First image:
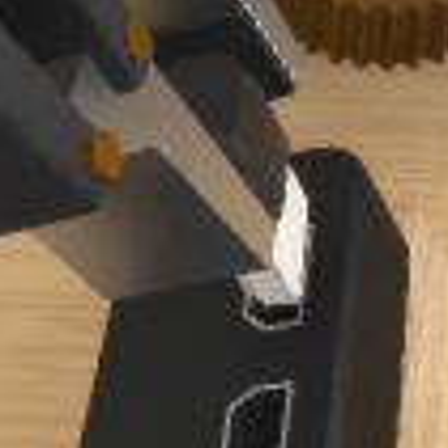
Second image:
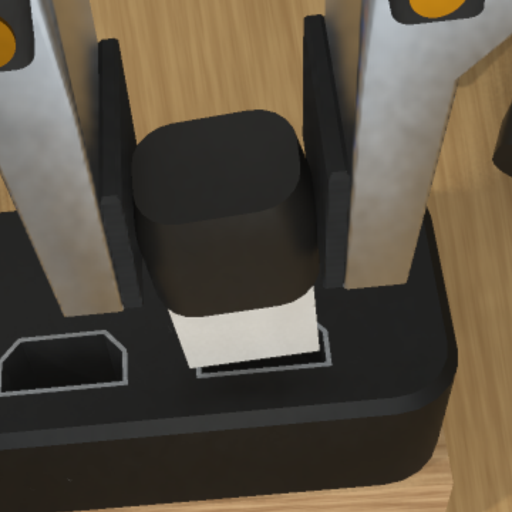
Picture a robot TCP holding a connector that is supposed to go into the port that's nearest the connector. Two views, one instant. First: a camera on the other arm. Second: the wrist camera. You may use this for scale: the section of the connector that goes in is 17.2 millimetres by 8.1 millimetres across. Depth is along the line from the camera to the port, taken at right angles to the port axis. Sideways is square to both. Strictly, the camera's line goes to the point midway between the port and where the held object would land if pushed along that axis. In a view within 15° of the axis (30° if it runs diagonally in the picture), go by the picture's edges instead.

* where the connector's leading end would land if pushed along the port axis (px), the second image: (253, 362)
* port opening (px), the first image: (277, 277)
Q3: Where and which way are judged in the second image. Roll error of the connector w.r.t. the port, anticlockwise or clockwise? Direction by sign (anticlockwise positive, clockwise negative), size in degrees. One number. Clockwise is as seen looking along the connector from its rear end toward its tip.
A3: 0
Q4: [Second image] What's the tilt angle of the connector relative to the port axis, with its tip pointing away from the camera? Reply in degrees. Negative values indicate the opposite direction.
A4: 7
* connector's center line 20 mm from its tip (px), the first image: (231, 175)
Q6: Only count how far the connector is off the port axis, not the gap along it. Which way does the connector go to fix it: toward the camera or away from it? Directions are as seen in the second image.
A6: Away from the camera, 3.2 mm.
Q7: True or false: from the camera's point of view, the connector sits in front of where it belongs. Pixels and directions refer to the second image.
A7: True
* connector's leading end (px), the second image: (251, 333)
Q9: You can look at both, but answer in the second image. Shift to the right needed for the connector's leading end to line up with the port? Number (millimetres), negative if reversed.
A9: 1.2
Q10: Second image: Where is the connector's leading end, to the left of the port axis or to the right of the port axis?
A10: left
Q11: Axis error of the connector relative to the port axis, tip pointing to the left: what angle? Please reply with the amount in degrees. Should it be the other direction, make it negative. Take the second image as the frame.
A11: -4
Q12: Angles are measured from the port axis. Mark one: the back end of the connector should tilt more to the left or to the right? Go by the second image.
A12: right
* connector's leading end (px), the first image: (277, 254)
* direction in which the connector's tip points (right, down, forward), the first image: [0.33, 0.45, 0.83]
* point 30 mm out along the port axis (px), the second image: (254, 189)
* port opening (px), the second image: (261, 343)
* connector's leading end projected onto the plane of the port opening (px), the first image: (295, 281)
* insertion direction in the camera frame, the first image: [0.43, 0.51, 0.74]
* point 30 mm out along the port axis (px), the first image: (186, 151)
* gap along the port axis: 7.0 mm
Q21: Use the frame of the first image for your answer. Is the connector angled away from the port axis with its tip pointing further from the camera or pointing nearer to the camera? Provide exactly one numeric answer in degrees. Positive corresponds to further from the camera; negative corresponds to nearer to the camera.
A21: 8
